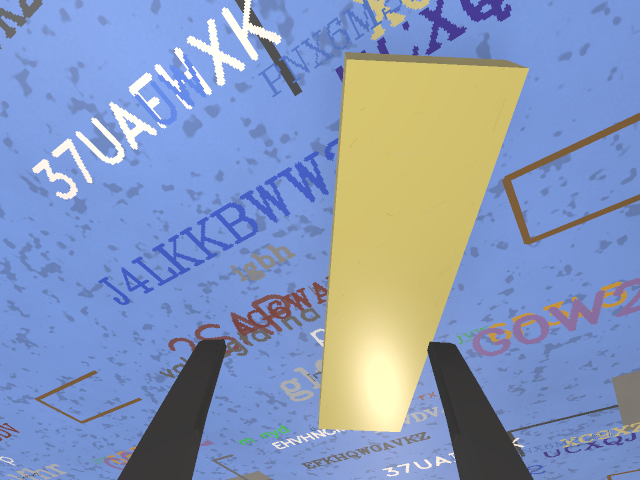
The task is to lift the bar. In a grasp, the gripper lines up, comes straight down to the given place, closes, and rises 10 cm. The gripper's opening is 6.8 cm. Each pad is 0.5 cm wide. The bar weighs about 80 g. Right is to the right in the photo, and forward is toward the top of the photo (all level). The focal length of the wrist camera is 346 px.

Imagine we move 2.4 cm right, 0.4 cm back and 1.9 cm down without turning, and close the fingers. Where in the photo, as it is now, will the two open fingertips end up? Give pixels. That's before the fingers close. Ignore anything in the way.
(300, 309) and (476, 310)

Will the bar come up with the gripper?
Yes.

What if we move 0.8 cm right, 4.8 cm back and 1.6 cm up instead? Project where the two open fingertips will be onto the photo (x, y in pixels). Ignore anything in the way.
(255, 459) and (436, 462)

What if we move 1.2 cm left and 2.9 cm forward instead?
(167, 278) and (402, 280)

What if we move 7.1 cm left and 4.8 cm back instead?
(77, 414) and (237, 416)

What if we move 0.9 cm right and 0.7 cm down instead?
(254, 328) and (448, 330)
